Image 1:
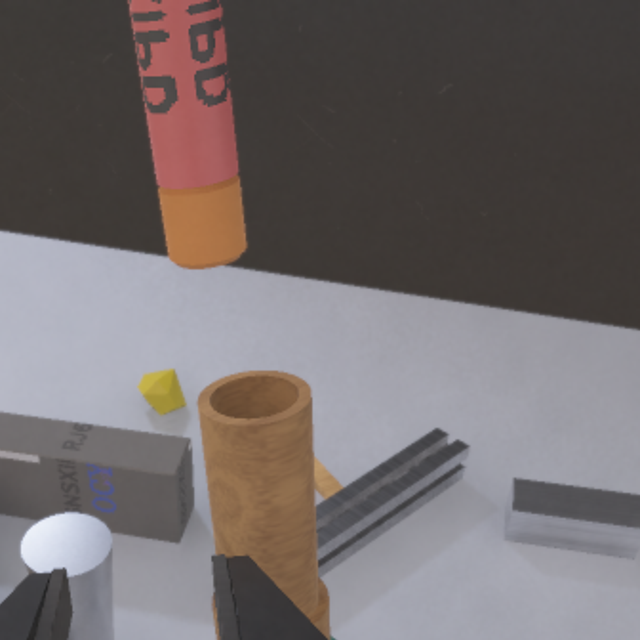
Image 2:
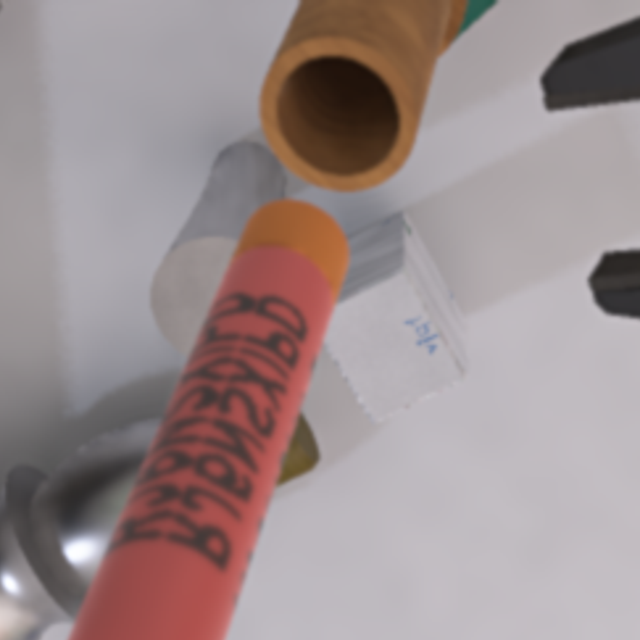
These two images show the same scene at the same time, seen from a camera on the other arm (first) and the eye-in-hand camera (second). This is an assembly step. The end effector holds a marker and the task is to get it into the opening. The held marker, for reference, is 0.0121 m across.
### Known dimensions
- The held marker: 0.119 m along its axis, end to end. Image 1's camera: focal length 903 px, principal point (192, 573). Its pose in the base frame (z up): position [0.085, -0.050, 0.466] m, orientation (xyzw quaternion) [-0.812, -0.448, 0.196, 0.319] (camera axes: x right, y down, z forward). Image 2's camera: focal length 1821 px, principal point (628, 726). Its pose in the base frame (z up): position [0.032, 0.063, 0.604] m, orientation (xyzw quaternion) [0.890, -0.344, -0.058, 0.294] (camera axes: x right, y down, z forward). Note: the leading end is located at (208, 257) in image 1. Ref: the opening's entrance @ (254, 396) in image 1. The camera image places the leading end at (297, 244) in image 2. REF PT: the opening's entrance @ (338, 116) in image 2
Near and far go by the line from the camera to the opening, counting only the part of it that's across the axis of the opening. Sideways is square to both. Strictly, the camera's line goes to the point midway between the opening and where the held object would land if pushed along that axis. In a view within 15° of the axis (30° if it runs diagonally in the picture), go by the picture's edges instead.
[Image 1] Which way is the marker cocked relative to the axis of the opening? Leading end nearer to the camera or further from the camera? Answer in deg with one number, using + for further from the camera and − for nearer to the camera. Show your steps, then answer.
If it were straight, the marker would be seen about 71° from end-on
It's seen about 73° from end-on
Its tail end leans 73 - 71 = 2° further from the camera, so its leading end points nearer to the camera
Final answer: -2

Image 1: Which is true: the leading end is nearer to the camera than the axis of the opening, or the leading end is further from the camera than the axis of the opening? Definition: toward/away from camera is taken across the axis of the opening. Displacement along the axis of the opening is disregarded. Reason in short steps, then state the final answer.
Image 1: leading end at (208, 257), opening at (254, 396)
Image 2: leading end at (297, 244), opening at (338, 116)
Let g be the gap along the axis, d the offset away from image 1's camera, and s the offset to the right in image 1
s ≈ -5.3 mm
In image 1 it looks 21.7 mm out along the axis: 0.89 g + 0.46 d + 0.01 s = 21.7
In image 2 it looks 0.6 mm across the axis (right is positive): -0.83 d - 0.56 s = 0.6
Solving: g = 23.0 mm, d = 2.9 mm
Final answer: Further

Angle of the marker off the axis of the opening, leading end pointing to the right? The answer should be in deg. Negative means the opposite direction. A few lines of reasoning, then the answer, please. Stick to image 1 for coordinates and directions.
Leading end at (208, 257)
20 mm back along its center line: (189, 116)
If it were straight, that would be at (193, 117)
The difference has a component of 4.1 px to the left
At about 7.05 px/mm, that's 4.1 / 7.05 = 0.6 mm
Its tail end leans asin(0.6 / 20) = 2° that way, so its leading end points to the right
Final answer: 2
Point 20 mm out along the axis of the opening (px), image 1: (244, 279)
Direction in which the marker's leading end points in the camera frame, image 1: [0.14, 0.79, 0.59]
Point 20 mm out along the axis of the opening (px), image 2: (313, 185)
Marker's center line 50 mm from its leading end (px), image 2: (201, 498)
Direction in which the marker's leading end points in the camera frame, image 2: [0.05, -0.67, 0.74]
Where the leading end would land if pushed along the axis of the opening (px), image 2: (327, 162)
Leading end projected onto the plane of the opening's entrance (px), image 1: (222, 391)
